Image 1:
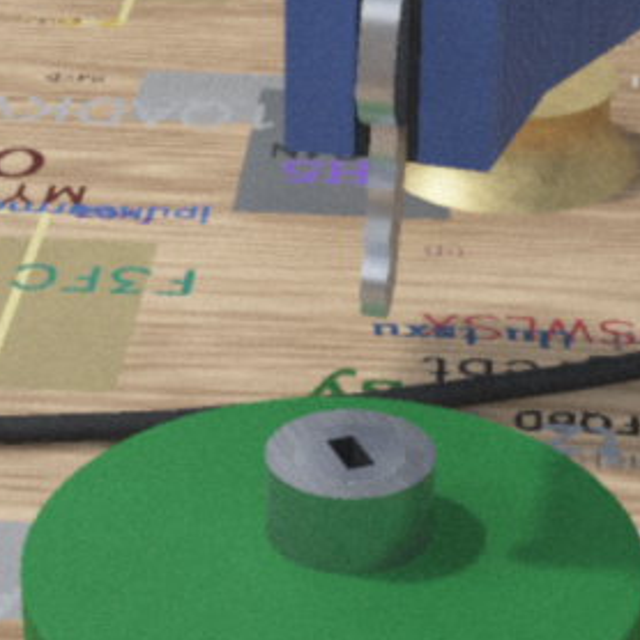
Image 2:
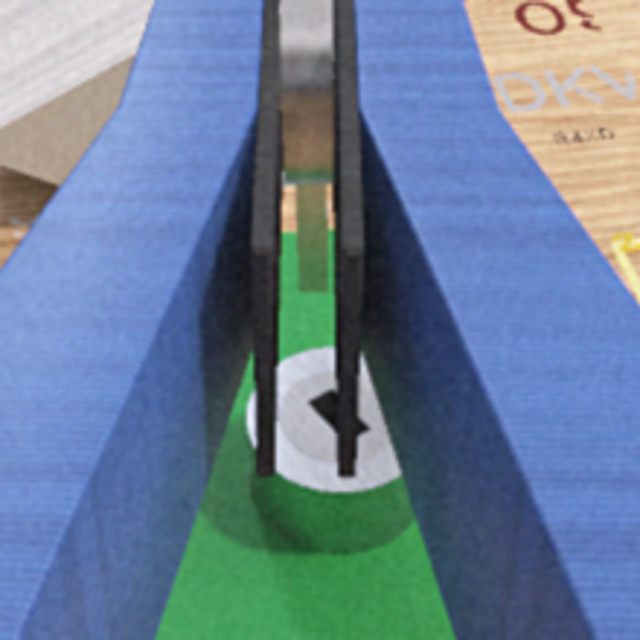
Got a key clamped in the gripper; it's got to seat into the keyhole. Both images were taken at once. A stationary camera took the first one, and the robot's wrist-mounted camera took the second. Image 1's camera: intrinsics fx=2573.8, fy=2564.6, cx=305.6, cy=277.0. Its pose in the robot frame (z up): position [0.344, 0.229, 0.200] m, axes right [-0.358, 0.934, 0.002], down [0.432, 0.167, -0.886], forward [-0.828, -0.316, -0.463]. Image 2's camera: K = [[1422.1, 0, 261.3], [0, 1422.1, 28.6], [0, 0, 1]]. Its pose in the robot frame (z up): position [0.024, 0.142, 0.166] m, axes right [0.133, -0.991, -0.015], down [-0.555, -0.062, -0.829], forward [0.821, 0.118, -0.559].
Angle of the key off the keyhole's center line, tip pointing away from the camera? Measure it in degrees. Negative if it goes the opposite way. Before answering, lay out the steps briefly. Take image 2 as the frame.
If it were straight, the key would be seen about 46° from end-on
It's seen about 36° from end-on
Its tail end leans 46 - 36 = 10° toward the camera, so its tip points away from the camera
Answer: 10

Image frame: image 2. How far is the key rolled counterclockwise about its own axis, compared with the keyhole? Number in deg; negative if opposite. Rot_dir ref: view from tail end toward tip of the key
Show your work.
Across its tip, its midline runs from (299, 284) to (329, 284)
Matched to the keyhole, that would run from (302, 291) to (326, 277)
So it's rolled about 36° clockwise
Answer: -36

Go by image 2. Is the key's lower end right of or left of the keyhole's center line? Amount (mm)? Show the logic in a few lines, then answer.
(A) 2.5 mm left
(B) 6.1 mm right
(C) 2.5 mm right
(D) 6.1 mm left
Tip at (314, 284), keyhole at (338, 415)
Gap along the axis ≈ 17.7 mm
Pushed straight in, it lands at (313, 412)
Its miss has a component of 25.3 px left
Scale that way ≈ 9.94 px/mm
Offset = 25.3 / 9.94 = 2.5 mm
Answer: A

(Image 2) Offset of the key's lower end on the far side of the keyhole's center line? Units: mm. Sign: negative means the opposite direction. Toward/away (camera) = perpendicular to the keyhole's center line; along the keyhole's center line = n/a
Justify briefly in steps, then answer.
Image 2: tip at (314, 284), keyhole at (338, 415)
Image 1: tip at (374, 314), keyhole at (350, 452)
Let g be the gap along the axis, d the offset away from image 2's camera, and s the offset to the right in image 2
s ≈ -2.5 mm
In image 2 it looks 11.8 mm out along the axis: 0.65 g + 0.76 d + 0.01 s = 11.8
In image 1 it looks 14.5 mm out along the axis: 0.85 g - 0.5 d + 0.13 s = 14.5
Solving: g = 17.7 mm, d = 0.4 mm
Answer: 0.4
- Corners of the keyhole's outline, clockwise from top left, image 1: (325, 440), (352, 435), (376, 464), (348, 470)
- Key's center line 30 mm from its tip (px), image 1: (397, 34)
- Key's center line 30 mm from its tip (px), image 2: (308, 58)
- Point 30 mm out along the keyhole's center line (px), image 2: (344, 186)
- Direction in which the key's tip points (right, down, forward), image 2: [0.04, 0.72, 0.69]
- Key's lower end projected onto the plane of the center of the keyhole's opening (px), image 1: (372, 457)

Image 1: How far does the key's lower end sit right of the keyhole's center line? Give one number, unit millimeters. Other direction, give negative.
2.4

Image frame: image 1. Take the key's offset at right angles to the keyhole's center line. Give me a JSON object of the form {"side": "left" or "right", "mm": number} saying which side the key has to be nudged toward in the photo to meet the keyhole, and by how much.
{"side": "left", "mm": 2.4}
